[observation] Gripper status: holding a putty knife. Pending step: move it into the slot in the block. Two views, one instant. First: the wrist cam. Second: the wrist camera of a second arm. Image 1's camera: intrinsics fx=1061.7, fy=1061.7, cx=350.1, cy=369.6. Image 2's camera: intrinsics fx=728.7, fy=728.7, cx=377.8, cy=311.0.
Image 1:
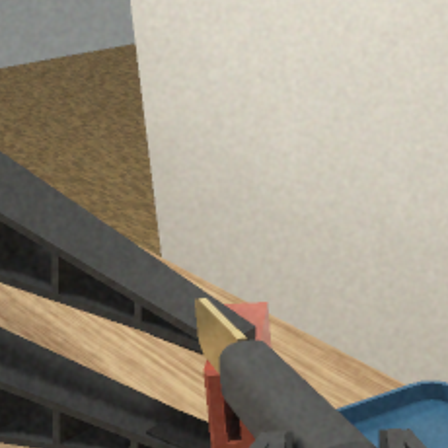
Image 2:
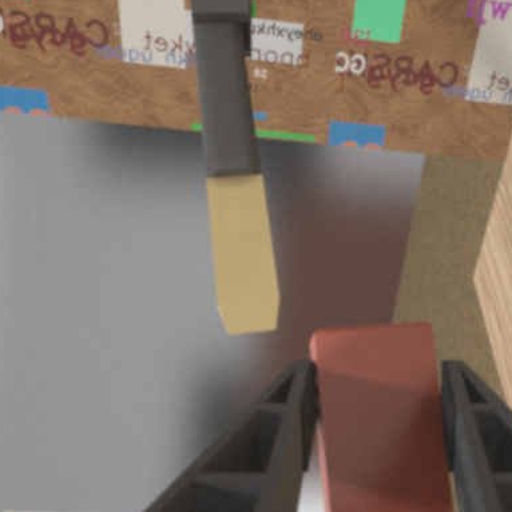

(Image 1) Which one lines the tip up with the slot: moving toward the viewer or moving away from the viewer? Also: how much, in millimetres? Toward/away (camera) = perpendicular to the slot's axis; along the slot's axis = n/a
Away, 22.7 mm
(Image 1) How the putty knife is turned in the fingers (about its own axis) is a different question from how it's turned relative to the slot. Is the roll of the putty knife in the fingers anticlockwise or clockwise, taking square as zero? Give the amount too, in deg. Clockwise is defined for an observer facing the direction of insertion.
Anticlockwise, 2.2°
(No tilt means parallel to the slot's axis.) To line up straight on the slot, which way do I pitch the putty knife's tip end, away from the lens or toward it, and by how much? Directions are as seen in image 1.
Toward the lens, 8.8°
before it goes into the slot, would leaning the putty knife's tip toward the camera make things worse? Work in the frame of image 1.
no
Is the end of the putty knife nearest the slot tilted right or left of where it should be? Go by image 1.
left
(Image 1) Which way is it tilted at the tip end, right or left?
left
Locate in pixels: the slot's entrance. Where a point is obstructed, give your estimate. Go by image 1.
[231, 413]
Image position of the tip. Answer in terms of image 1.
[198, 319]
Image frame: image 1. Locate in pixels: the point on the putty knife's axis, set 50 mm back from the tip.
[248, 375]
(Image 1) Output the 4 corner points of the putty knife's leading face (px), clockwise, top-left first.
[194, 299], [198, 298], [202, 340], [198, 340]
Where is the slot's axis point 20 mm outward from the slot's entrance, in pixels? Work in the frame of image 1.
[224, 444]
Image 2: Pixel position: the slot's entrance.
[360, 329]
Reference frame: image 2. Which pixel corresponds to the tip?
[252, 331]
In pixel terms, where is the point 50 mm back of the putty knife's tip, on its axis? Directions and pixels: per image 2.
[233, 168]
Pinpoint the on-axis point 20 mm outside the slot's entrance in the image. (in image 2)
[352, 252]
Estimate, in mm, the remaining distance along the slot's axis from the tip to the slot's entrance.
0.5 mm
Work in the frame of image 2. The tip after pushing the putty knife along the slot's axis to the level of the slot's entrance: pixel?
[252, 333]
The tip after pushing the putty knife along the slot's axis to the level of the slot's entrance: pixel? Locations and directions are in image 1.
[198, 319]
